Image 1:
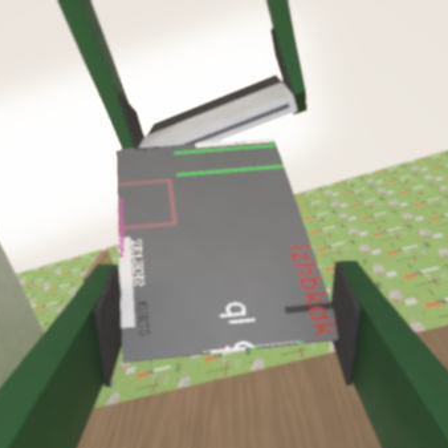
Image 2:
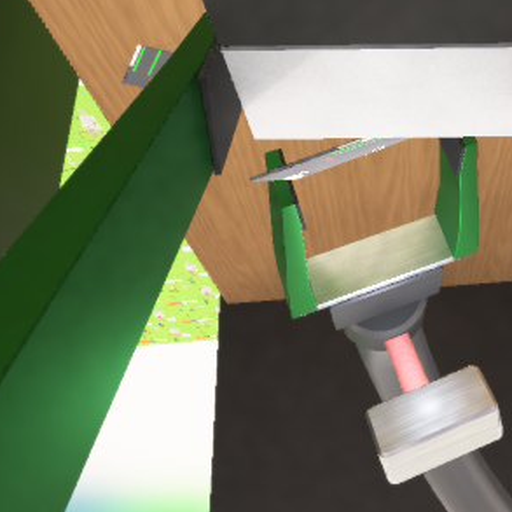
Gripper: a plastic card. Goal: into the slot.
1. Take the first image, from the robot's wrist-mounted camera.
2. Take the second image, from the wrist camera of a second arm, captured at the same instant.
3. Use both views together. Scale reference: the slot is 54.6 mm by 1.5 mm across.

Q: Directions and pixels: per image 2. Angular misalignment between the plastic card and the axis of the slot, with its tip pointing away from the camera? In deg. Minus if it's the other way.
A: -23
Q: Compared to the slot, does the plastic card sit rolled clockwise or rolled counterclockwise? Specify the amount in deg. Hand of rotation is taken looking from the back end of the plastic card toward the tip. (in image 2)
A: 19° clockwise
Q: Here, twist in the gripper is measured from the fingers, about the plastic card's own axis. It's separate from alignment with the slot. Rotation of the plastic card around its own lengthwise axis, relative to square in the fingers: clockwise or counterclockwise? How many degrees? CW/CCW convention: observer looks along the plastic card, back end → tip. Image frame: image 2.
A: 2° clockwise
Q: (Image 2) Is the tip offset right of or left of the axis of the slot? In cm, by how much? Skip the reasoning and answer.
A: 0.60 cm left
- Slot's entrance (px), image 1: x=213, y=134
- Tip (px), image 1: x=195, y=144
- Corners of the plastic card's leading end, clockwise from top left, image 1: x=119, y=148, x=270, y=137, x=270, y=139, x=119, y=151
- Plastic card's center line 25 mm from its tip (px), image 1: x=204, y=191
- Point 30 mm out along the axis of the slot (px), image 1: x=211, y=155
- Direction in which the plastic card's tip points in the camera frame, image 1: [-0.12, -0.78, 0.61]
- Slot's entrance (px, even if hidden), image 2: x=387, y=126
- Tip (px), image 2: x=361, y=139
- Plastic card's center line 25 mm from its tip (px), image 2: x=365, y=143
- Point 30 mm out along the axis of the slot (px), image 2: x=388, y=179
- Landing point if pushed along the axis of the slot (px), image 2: x=360, y=127
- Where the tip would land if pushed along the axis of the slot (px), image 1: x=196, y=140
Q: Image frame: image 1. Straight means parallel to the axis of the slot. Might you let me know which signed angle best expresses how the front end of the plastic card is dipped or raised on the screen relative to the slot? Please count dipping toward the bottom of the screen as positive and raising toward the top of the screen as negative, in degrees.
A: -22°
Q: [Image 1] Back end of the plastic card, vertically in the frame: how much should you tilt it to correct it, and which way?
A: 22°, up
